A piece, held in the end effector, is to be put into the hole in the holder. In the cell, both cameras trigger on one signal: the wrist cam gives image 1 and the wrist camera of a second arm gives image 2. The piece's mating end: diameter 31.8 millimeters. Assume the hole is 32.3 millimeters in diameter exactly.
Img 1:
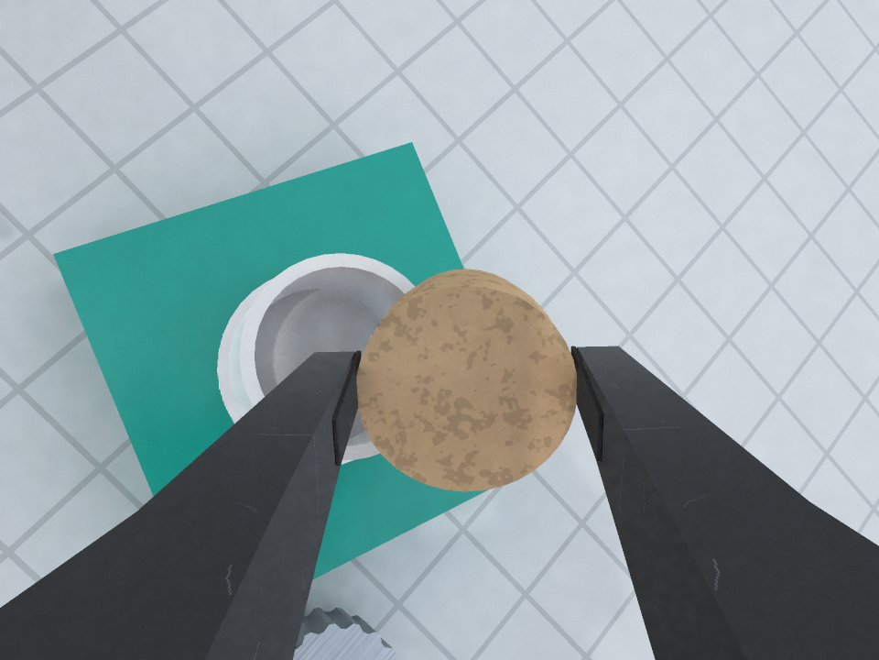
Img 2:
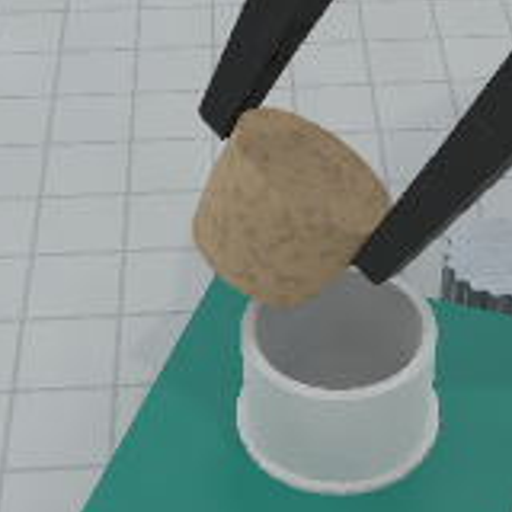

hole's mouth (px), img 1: (346, 355)
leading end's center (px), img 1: (465, 343)
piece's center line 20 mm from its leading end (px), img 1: (466, 386)
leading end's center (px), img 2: (254, 255)
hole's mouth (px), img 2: (338, 327)
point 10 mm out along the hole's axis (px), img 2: (339, 289)
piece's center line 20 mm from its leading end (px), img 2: (308, 179)
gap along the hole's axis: 8 mm
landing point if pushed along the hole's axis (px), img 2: (255, 284)
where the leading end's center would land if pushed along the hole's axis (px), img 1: (450, 348)
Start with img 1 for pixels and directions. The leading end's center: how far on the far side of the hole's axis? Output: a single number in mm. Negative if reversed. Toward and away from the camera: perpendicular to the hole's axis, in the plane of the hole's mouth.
19
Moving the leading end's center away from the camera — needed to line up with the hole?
no
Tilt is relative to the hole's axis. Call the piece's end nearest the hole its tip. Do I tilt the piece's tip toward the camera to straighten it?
Yes.
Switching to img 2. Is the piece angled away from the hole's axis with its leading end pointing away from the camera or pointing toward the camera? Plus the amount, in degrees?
toward, 7°
